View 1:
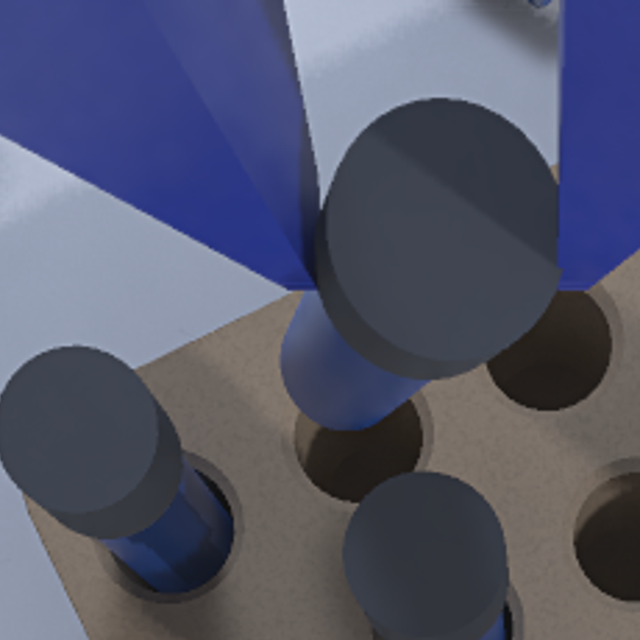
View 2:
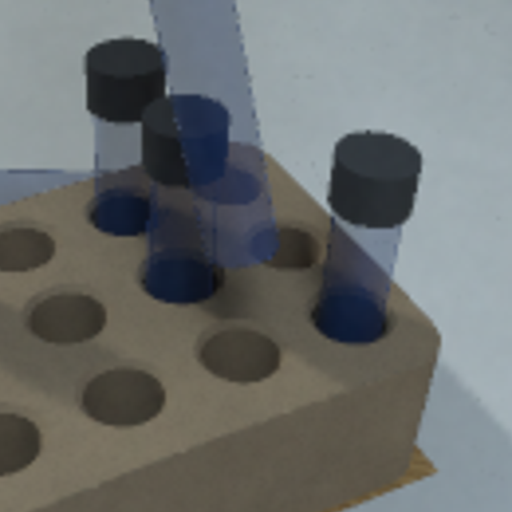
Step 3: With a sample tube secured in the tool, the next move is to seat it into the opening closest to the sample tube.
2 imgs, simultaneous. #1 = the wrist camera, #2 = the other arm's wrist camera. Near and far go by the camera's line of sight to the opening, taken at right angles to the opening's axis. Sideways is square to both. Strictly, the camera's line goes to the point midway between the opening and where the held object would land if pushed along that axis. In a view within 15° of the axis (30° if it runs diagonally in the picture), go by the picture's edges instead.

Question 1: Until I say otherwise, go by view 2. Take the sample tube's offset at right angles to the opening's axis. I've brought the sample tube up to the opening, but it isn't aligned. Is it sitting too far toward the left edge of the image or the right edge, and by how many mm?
The left edge, 1.6 mm
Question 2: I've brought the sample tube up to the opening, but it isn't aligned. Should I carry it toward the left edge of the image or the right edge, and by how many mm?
The right edge, 1.6 mm
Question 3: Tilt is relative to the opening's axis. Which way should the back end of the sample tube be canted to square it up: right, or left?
It should be canted right.
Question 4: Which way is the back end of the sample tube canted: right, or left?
It's canted left.
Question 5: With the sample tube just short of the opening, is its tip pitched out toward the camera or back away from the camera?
Out toward the camera
